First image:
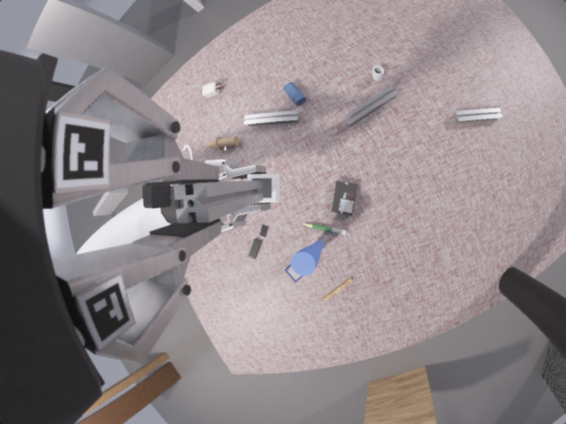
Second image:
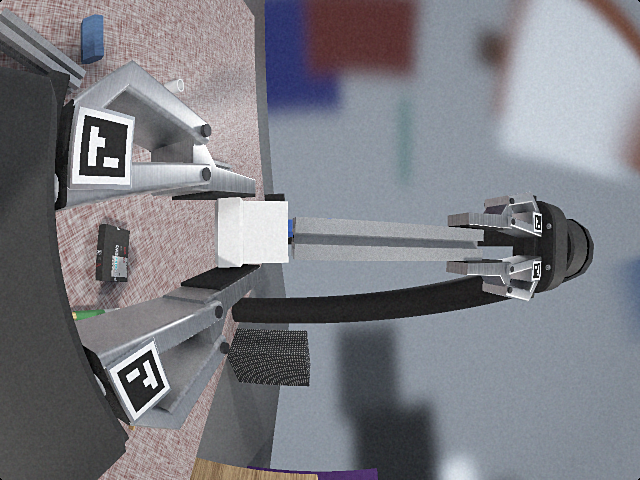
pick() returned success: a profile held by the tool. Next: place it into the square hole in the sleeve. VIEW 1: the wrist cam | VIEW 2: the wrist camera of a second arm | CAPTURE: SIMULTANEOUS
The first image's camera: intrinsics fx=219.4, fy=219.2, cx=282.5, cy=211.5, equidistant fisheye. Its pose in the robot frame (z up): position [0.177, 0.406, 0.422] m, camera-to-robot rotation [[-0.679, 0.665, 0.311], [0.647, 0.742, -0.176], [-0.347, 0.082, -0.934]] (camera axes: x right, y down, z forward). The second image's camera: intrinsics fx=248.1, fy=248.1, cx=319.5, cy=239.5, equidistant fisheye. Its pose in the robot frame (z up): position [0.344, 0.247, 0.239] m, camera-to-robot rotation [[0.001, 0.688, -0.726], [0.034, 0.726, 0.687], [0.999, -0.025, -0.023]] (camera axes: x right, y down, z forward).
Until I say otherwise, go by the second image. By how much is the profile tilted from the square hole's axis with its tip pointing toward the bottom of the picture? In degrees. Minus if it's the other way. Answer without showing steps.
-2
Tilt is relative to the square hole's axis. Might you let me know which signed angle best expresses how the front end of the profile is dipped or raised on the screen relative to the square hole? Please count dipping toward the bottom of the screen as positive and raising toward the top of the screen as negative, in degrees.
-2°
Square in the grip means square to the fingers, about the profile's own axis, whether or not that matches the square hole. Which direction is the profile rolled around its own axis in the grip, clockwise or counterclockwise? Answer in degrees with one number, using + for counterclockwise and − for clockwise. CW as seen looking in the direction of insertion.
+3
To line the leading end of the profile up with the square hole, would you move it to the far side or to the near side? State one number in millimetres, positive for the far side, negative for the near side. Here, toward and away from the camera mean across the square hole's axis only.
+8.2
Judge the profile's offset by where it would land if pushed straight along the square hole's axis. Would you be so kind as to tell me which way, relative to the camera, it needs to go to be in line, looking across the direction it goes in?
Away from the camera
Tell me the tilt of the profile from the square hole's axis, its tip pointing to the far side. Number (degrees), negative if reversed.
+5
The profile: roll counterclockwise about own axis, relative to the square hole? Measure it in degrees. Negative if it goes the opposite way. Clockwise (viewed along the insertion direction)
+3
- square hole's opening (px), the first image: (261, 188)
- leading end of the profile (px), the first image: (253, 190)
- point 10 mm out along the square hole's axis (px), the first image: (260, 188)
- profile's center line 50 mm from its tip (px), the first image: (236, 194)
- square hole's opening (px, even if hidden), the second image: (284, 232)
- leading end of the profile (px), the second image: (293, 237)
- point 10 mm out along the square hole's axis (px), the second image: (302, 232)
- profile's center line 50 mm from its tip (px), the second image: (384, 240)
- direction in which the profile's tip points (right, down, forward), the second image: [-0.98, -0.04, -0.19]
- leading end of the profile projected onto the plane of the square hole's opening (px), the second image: (286, 237)
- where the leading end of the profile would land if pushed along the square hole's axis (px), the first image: (253, 190)
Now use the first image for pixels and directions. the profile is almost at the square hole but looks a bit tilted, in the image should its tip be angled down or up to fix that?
its tip should be angled down.
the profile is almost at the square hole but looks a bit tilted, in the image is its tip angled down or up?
its tip is angled up.
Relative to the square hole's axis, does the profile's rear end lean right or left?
left
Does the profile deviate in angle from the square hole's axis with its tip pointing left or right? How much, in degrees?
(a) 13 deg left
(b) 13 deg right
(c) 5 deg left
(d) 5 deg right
d
